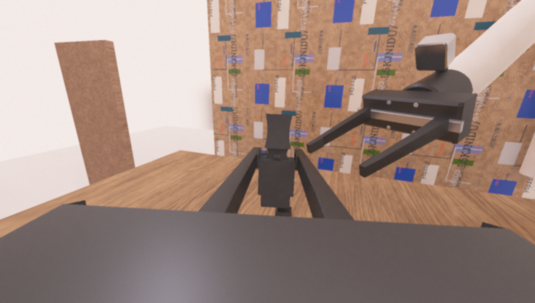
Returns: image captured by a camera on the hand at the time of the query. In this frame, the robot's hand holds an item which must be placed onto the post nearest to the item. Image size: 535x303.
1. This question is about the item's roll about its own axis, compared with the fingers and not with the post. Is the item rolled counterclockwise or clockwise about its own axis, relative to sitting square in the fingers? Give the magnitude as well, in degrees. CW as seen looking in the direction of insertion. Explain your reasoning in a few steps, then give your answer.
Across its leading end, its midline runs from [261, 201] to [288, 203]
Square in the fingers, that would run from [261, 201] to [288, 203]
So it's rolled about 0°
Answer: 0 deg

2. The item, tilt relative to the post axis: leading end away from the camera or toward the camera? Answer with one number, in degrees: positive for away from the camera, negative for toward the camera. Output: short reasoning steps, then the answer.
If it were straight, the item would be seen about 59° from end-on
It's seen about 69° from end-on
Its back end leans 69 - 59 = 10° away from the camera, so its leading end points toward the camera
Answer: -10

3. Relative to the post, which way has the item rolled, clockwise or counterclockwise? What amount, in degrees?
counterclockwise, 3 deg

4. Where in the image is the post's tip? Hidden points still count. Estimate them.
[283, 208]

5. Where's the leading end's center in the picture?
[275, 202]

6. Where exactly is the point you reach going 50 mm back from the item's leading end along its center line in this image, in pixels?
[277, 147]

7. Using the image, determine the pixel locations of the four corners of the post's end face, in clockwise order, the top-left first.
[277, 205], [289, 206], [289, 212], [277, 211]

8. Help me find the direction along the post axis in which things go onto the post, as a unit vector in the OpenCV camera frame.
[-0.03, 0.95, 0.30]

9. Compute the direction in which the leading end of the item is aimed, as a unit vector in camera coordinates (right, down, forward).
[-0.04, 0.99, 0.13]

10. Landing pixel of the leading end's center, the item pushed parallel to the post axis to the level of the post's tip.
[274, 208]

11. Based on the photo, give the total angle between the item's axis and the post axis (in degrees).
10 deg
